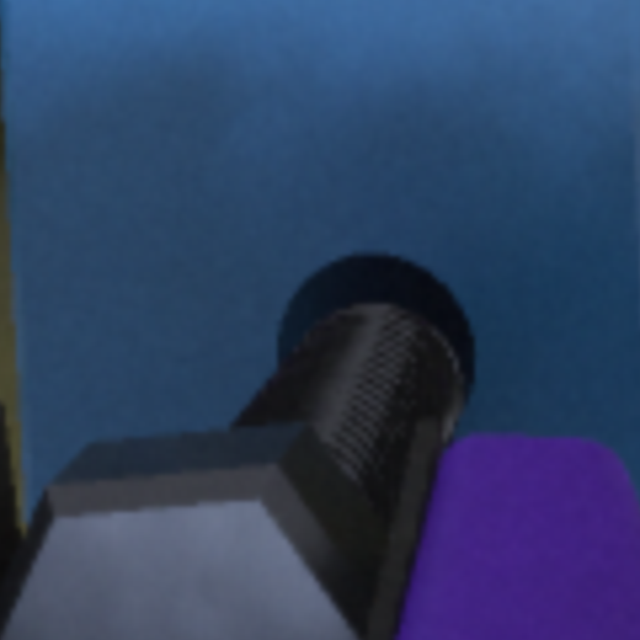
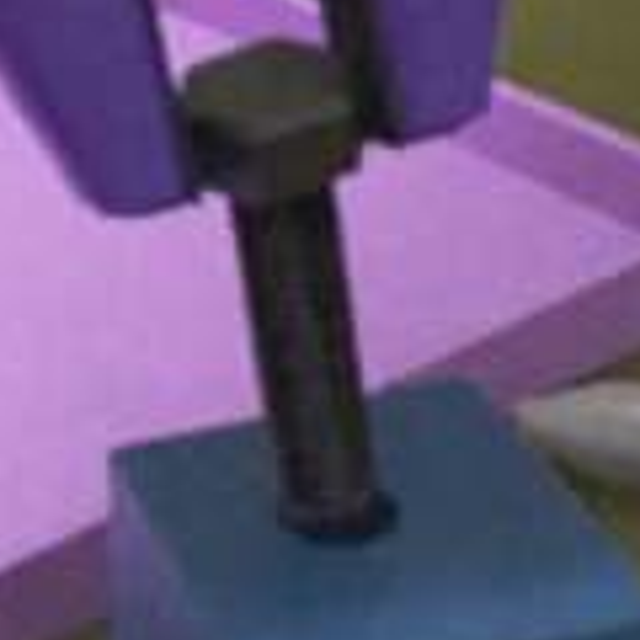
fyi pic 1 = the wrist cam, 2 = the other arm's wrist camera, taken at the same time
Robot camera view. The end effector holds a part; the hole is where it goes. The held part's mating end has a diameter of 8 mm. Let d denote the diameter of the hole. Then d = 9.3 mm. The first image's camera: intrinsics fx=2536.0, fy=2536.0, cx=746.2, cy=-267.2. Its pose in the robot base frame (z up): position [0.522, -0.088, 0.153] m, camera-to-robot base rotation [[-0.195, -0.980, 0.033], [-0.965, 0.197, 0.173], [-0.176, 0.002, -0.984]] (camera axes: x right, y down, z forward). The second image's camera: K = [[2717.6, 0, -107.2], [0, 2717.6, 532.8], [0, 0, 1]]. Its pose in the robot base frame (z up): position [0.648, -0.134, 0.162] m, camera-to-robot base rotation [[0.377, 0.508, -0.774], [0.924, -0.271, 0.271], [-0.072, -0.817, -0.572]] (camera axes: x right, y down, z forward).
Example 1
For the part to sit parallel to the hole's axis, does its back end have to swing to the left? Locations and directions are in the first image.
yes
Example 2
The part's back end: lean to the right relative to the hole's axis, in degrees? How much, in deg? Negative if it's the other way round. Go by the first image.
+8
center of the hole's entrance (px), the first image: [375, 356]
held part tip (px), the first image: [377, 389]
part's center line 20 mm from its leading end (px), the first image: [279, 532]
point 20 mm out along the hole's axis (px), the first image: [202, 488]
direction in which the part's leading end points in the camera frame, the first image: [0.03, 0.00, 1.00]
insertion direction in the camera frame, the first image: [0.18, 0.00, 0.98]
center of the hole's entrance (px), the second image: [338, 512]
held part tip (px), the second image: [326, 488]
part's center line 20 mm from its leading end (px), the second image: [292, 264]
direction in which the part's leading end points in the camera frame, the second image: [0.21, 0.78, 0.58]
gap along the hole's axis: 2 mm
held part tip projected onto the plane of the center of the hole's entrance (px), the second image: [325, 505]
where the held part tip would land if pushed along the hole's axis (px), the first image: [388, 380]
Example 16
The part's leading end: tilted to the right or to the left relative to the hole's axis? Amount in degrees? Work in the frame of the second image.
8° right
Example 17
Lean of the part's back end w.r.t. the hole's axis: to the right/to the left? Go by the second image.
left
